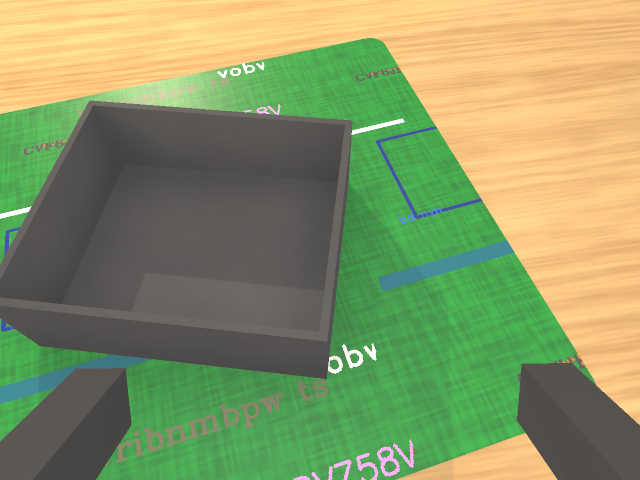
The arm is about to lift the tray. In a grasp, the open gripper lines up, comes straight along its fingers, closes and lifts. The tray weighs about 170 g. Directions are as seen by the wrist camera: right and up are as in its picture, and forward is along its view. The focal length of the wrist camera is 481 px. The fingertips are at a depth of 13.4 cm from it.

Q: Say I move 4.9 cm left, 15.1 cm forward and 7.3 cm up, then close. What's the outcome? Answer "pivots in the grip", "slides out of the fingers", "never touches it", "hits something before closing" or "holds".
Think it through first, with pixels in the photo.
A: Open fingertips: [147, 190] and [329, 188]
Their height above the table: 3.2 cm
Way in: a finger hits the tray at [341, 213].
Answer: hits something before closing

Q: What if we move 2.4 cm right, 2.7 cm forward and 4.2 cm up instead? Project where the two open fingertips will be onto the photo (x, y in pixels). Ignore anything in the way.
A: [233, 243] and [556, 239]

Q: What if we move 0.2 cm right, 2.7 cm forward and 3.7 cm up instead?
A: [168, 259] and [490, 255]

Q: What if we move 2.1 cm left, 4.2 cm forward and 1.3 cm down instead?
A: [118, 393] and [412, 390]

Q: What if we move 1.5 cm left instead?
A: [74, 394] and [462, 390]

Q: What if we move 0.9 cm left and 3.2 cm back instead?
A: [25, 443] and [536, 438]

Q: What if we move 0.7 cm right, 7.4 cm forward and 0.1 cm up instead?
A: [214, 337] and [464, 334]
